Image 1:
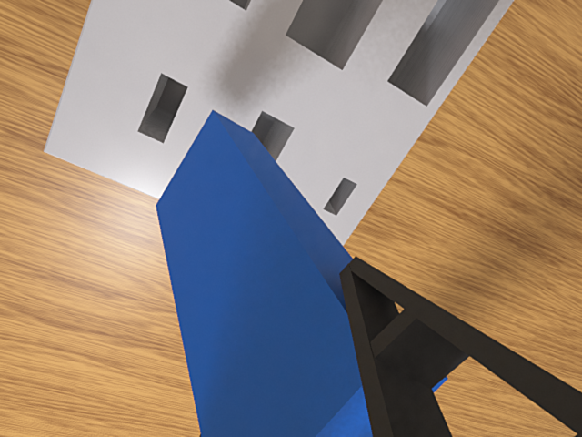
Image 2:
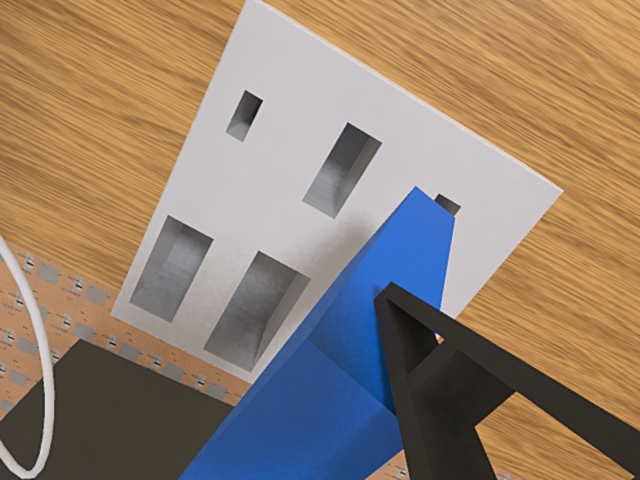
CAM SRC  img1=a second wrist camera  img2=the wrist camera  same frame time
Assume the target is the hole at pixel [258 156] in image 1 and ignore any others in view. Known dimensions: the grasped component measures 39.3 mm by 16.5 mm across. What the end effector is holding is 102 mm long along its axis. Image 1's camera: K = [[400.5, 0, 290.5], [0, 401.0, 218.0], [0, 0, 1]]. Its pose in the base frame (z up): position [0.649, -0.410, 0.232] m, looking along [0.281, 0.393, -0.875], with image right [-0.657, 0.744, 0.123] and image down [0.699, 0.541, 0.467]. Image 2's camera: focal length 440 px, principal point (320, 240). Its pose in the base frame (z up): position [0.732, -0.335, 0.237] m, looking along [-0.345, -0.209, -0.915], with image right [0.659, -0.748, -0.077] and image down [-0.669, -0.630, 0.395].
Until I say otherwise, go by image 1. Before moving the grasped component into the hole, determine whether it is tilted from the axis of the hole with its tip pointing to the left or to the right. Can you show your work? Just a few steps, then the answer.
Tip at (204, 169)
50 mm back along its center line: (242, 254)
If it were straight, that would be at (190, 244)
The difference has a component of 51.4 px to the right
At about 4.13 px/mm, that's 51.4 / 4.13 = 12.4 mm
Its back end leans asin(12.4 / 50) = 14° that way, so its tip points to the left
Answer: Left
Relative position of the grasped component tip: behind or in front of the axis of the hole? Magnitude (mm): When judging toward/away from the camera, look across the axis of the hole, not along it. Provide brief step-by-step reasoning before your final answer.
Image 1: tip at (204, 169), hole at (258, 156)
Image 2: tip at (396, 244), hole at (340, 172)
Let g be the gap along the axis, d the offset away from image 1's camera, and s the offset to the right in image 1
s ≈ -21.5 mm
In image 1 it looks 1.6 mm out along the axis: 0.33 g + 0.93 d + 0.16 s = 1.6
In image 2 it looks 21.6 mm out along the axis: 0.26 g - 0.97 d + 0.05 s = 21.6
Solving: g = 46.2 mm, d = -11.0 mm
Answer: 11.0 mm in front
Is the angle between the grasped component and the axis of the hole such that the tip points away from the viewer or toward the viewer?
Toward
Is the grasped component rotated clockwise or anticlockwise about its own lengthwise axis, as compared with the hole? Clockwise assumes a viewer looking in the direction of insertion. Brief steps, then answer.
Across its tip, its midline runs from (176, 213) to (233, 121)
Matched to the hole, that would run from (182, 215) to (228, 119)
So it's rolled about 6° clockwise
Answer: Clockwise
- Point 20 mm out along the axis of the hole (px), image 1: (260, 172)
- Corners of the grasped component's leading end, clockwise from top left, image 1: (212, 109), (253, 132), (196, 221), (155, 205)
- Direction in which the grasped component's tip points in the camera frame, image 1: [-0.36, -0.53, 0.77]
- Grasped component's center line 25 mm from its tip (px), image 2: (382, 269)
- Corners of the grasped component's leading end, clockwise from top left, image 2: (415, 185), (455, 218), (379, 298), (344, 268)
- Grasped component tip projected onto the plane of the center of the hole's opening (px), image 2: (387, 201)
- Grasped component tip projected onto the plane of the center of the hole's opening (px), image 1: (211, 132)
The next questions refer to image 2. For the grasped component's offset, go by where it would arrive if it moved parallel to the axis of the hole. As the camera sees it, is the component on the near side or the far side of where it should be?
the far side
